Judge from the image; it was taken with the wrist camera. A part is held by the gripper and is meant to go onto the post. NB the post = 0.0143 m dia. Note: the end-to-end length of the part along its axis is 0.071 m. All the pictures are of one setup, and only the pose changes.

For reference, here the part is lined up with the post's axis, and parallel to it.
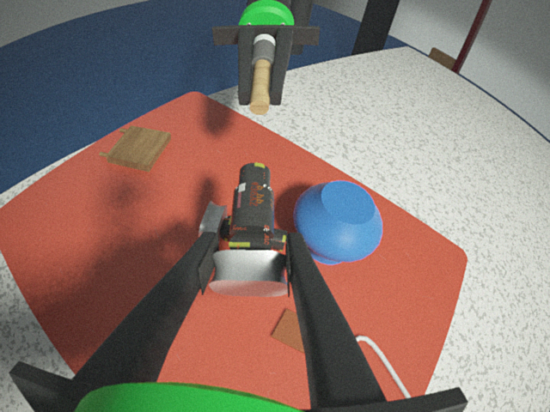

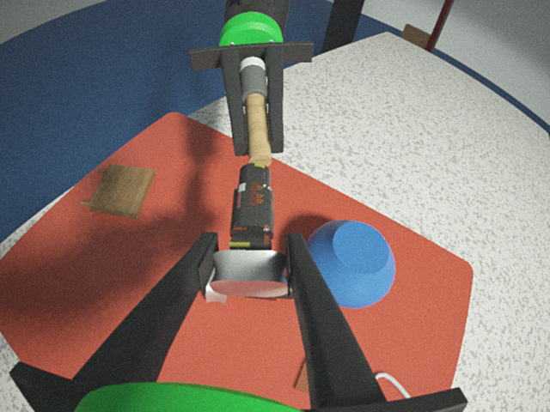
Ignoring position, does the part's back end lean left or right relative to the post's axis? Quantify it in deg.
6° left

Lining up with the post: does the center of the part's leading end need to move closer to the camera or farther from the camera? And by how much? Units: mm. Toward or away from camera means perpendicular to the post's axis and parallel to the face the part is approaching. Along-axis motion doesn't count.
2.9 mm farther
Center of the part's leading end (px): (255, 172)
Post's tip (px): (260, 161)

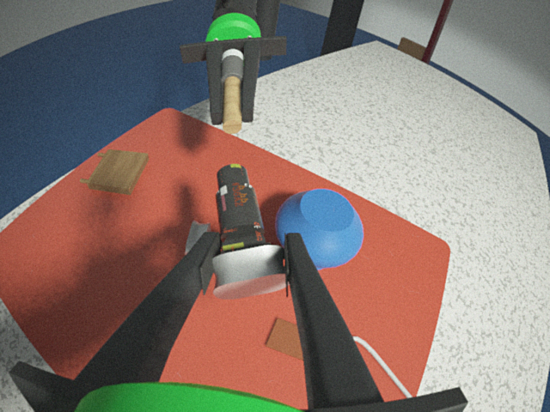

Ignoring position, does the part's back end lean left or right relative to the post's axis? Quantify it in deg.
7° right

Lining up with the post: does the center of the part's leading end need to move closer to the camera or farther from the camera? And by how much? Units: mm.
10.9 mm farther
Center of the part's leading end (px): (231, 173)
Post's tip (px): (232, 127)

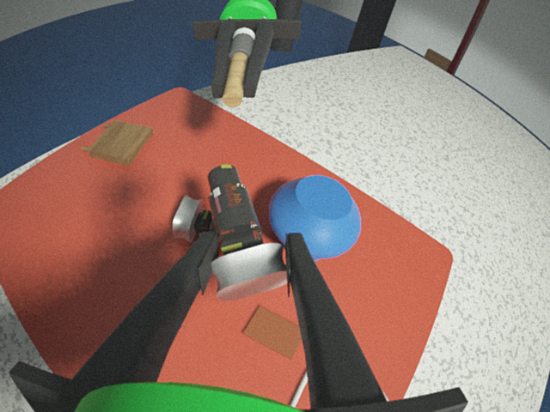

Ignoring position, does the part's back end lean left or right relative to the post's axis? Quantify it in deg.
18° right

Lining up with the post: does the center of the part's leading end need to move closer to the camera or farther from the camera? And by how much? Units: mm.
6.0 mm closer
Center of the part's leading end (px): (222, 174)
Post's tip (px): (232, 100)

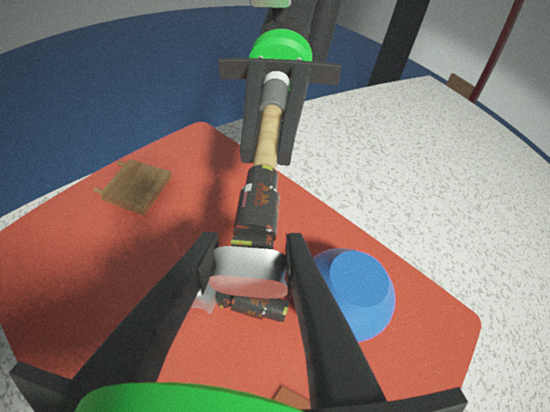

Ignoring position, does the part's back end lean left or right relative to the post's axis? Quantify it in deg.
0°

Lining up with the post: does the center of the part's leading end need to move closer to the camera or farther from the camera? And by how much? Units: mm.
0.1 mm closer
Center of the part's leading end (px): (262, 174)
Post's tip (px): (263, 170)

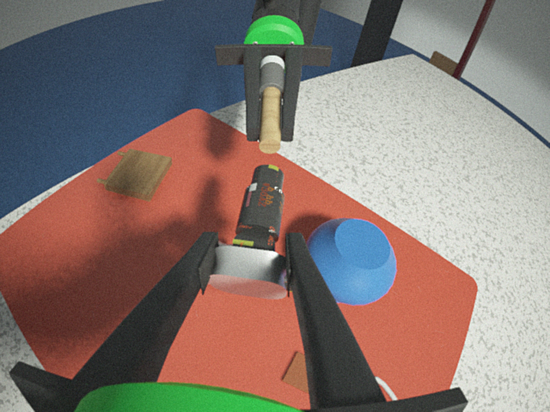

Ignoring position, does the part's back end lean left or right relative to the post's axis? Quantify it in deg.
8° left

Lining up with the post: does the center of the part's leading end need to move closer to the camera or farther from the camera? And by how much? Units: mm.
2.2 mm farther
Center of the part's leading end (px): (268, 174)
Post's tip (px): (269, 146)

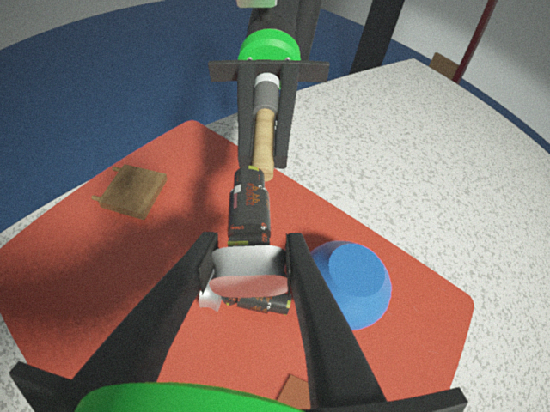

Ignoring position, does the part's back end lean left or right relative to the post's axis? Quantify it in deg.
3° right

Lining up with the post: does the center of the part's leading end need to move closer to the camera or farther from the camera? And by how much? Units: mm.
6.4 mm farther
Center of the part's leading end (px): (249, 175)
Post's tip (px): (262, 175)

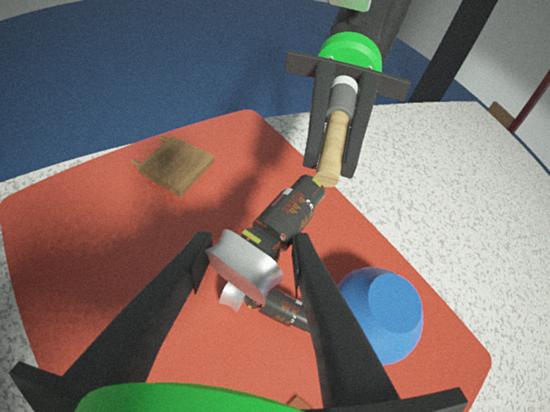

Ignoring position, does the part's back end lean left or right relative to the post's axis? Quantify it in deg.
21° left

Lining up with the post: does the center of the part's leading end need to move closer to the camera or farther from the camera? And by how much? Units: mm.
5.4 mm closer
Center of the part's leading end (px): (312, 186)
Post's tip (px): (326, 179)
